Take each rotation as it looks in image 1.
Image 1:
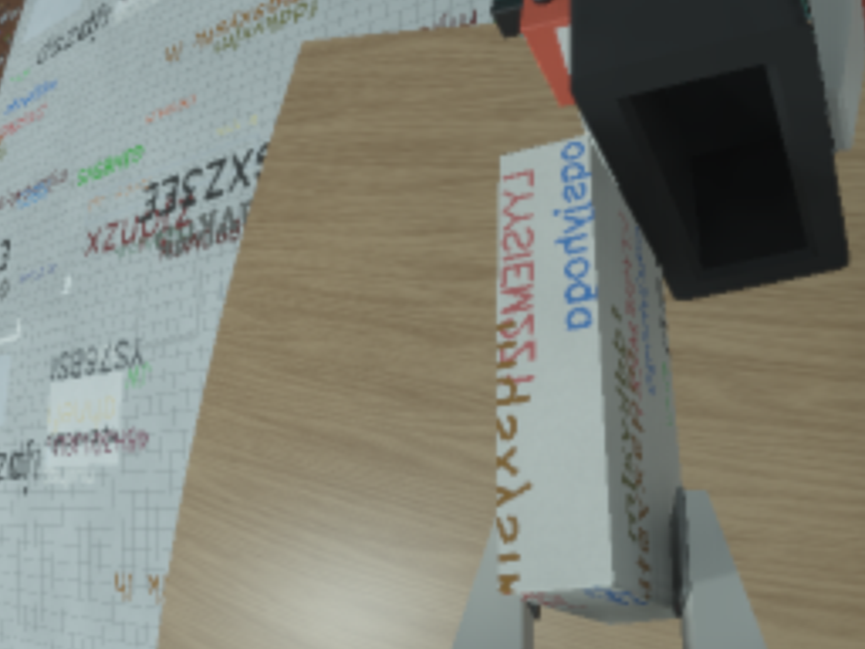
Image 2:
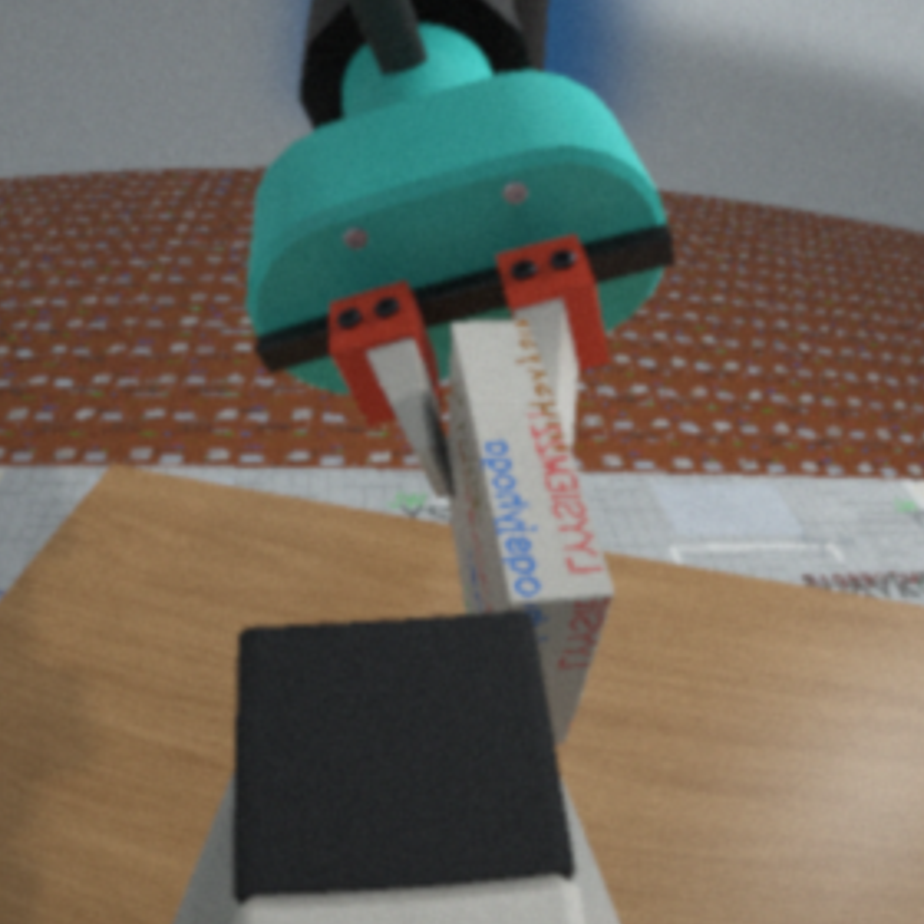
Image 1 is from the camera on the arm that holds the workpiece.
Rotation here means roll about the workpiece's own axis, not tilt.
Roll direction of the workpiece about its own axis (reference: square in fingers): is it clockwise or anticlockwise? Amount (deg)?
anticlockwise, 17°
